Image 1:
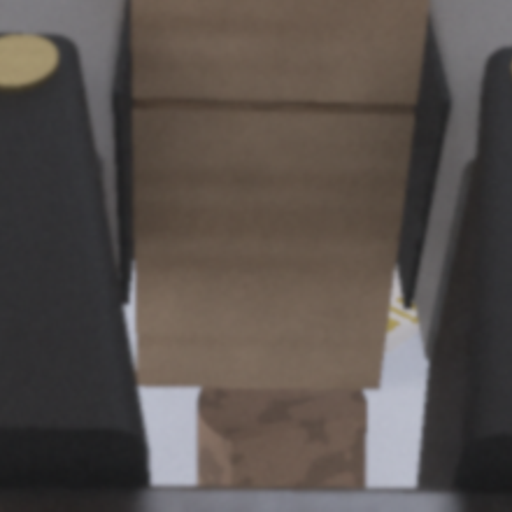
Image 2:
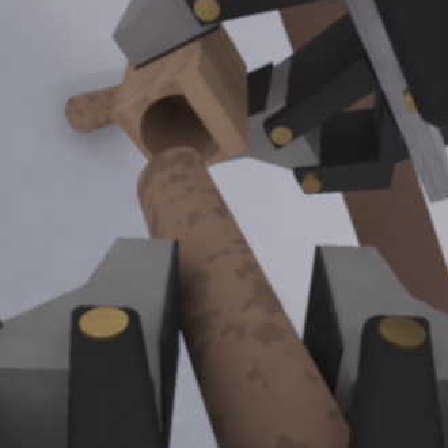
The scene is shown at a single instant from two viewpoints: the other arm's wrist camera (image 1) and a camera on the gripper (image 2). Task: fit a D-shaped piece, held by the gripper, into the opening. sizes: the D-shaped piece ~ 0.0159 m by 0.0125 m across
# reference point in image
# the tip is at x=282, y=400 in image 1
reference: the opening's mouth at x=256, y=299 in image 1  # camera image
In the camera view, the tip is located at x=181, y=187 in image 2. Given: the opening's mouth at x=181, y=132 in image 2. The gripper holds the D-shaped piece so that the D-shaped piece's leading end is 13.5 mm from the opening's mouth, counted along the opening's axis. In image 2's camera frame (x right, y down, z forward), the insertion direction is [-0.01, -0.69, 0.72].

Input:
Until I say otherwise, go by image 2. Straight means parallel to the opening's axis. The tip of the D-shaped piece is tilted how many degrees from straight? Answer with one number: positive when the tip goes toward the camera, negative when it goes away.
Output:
-10°
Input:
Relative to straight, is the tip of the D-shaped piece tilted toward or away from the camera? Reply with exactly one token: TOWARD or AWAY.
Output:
AWAY
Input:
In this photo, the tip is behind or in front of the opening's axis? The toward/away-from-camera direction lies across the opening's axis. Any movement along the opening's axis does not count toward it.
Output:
behind
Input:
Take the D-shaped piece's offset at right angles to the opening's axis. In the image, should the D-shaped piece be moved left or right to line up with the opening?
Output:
Left
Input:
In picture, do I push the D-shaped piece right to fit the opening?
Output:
No
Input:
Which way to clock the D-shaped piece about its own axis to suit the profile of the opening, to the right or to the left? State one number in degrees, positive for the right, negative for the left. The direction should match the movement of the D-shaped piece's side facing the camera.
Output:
-18
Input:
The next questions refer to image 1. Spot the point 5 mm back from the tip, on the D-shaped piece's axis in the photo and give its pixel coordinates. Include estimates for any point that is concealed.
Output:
x=281, y=450
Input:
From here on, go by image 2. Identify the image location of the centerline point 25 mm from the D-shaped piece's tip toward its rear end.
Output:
x=216, y=266
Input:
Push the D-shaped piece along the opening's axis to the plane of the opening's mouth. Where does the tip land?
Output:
x=185, y=146
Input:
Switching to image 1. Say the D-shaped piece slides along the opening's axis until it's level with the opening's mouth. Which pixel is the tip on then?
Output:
x=290, y=290
